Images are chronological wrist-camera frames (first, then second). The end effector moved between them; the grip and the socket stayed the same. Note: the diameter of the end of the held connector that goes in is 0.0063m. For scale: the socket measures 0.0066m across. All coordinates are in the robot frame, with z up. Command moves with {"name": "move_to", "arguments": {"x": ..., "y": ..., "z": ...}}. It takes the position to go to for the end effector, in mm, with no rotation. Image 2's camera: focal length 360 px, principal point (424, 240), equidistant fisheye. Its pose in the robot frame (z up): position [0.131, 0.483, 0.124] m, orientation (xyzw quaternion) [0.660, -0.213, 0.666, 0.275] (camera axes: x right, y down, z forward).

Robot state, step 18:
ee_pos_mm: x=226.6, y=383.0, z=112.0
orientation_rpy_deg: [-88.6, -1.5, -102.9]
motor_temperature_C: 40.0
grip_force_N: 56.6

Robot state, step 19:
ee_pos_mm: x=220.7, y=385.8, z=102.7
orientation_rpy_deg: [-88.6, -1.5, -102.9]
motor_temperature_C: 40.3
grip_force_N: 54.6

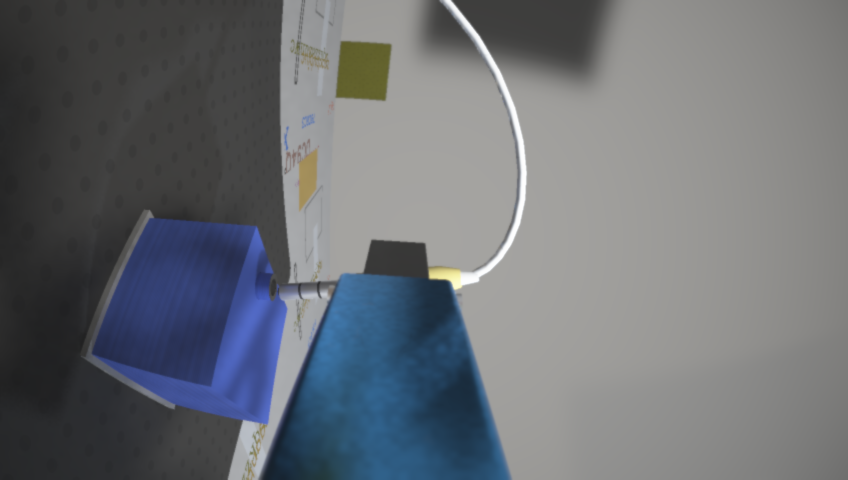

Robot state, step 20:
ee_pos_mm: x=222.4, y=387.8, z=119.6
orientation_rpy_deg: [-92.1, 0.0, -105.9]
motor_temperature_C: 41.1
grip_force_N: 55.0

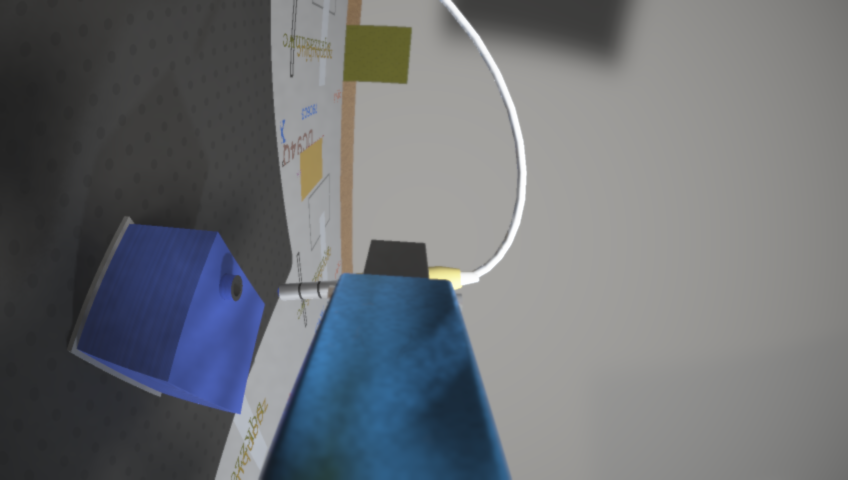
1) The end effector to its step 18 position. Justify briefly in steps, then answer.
Now at x=222.4, y=387.8, z=119.6
Move by x=4.2, y=-4.8, z=-7.6
x: 222.4 + 4.2 = 226.6
y: 387.8 - 4.8 = 383.0
z: 119.6 - 7.6 = 112.0
Answer: {"name": "move_to", "arguments": {"x": 226.6, "y": 383.0, "z": 112.0}}

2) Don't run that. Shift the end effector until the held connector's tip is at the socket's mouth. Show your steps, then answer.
Now at x=222.4, y=387.8, z=119.6
Move by x=-1.0, y=0.3, z=-18.5
x: 222.4 - 1.0 = 221.4
y: 387.8 + 0.3 = 388.1
z: 119.6 - 18.5 = 101.1
Answer: {"name": "move_to", "arguments": {"x": 221.4, "y": 388.1, "z": 101.1}}

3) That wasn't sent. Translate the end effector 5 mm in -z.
{"name": "move_to", "arguments": {"x": 222.4, "y": 387.8, "z": 114.6}}
